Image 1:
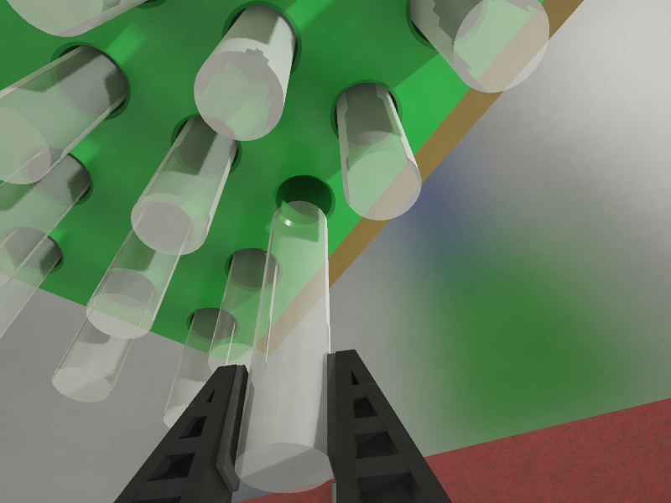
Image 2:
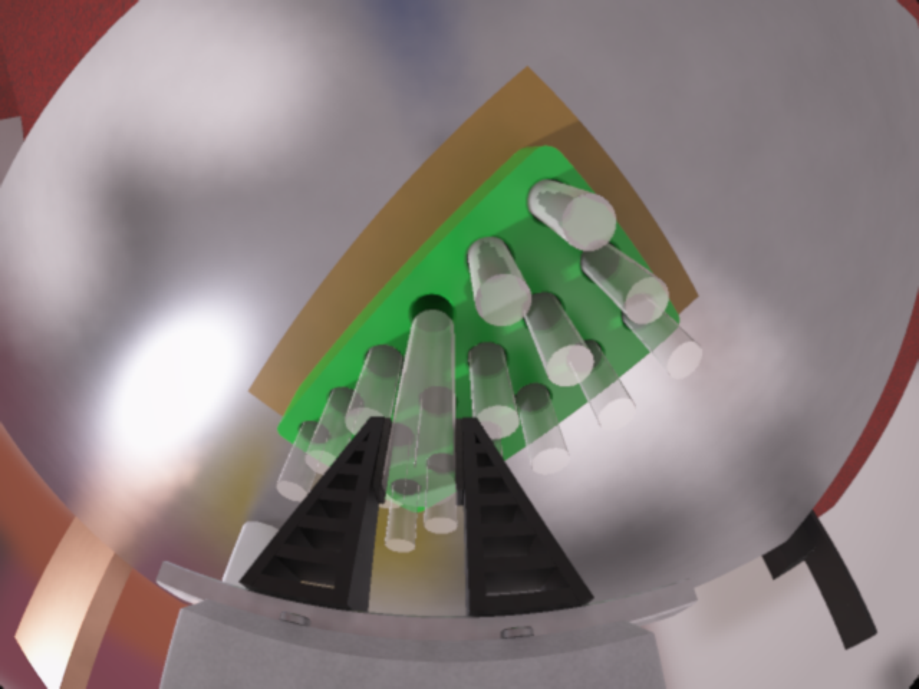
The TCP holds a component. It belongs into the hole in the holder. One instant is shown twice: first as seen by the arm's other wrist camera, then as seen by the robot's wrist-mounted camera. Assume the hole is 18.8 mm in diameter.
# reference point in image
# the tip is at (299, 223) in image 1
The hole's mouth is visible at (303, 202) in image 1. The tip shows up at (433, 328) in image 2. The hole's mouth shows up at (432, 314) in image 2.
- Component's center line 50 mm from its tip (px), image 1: (291, 348)
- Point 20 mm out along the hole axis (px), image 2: (429, 337)
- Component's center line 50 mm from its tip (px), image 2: (425, 410)
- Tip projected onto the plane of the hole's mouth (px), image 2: (434, 314)
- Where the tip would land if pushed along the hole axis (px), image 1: (301, 202)

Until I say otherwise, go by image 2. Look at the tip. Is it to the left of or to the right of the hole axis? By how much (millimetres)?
Right, 1 mm

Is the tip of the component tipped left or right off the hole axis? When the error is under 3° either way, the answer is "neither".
neither
